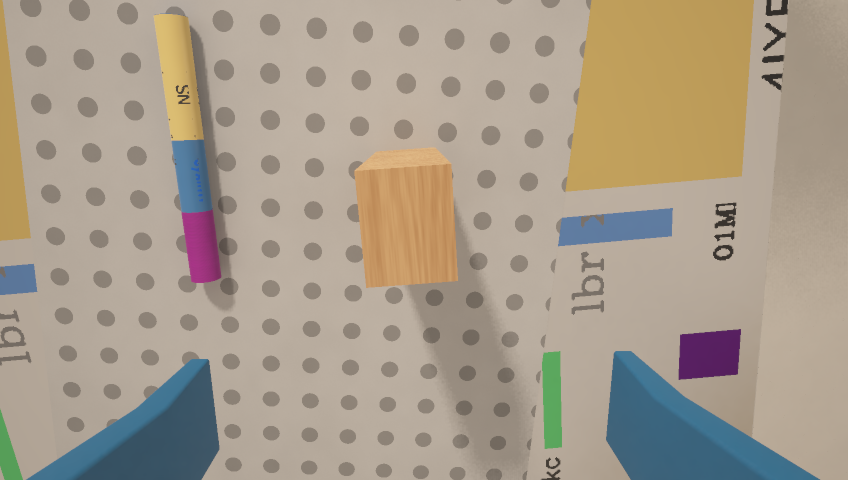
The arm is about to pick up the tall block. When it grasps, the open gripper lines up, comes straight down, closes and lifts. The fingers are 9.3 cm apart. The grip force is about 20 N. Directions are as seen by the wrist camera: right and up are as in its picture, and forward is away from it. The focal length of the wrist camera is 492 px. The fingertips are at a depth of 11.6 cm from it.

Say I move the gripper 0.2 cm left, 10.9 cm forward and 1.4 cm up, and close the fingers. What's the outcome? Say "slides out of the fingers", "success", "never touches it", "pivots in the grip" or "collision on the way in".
never touches it

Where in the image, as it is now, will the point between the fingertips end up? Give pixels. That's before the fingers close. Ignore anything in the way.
(415, 293)

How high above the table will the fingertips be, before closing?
7.0 cm

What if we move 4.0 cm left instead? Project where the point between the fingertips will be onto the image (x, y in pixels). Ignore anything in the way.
(243, 401)

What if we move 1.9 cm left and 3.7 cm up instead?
(333, 242)
